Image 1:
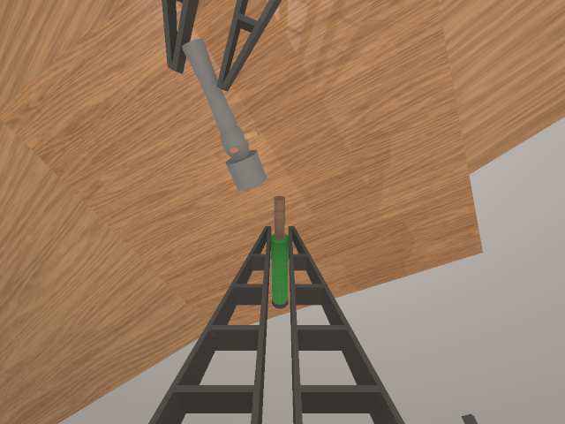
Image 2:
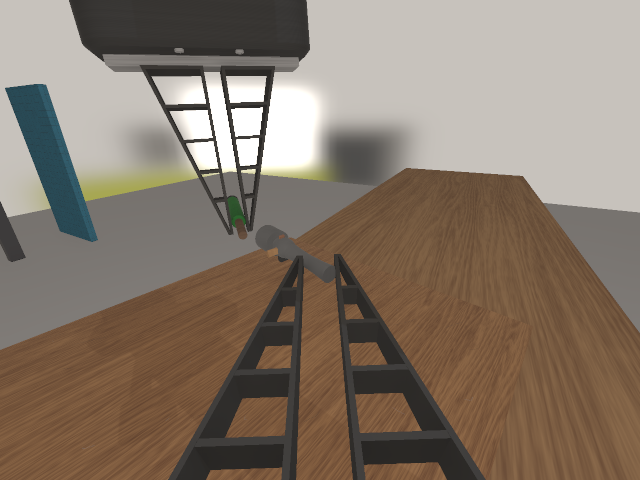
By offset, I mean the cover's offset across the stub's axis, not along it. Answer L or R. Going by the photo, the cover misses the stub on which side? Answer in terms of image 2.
R
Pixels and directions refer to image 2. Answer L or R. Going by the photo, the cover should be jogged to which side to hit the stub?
L
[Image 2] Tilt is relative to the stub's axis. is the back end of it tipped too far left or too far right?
right
